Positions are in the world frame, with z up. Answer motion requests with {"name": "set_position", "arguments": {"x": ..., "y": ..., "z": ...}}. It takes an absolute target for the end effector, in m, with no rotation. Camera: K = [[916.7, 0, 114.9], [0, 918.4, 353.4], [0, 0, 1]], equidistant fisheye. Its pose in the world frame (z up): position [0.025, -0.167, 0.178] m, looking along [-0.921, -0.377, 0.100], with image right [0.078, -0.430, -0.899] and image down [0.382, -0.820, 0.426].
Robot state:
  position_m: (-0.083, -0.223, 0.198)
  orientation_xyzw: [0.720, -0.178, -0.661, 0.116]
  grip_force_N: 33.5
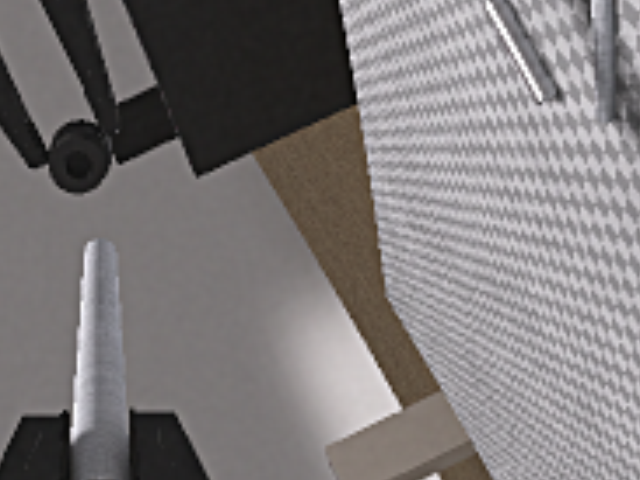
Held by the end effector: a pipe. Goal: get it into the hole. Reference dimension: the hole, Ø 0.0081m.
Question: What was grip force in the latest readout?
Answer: 33.5 N

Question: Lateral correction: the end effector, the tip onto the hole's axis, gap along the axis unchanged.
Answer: {"name": "set_position", "arguments": {"x": -0.084, "y": -0.212, "z": 0.203}}
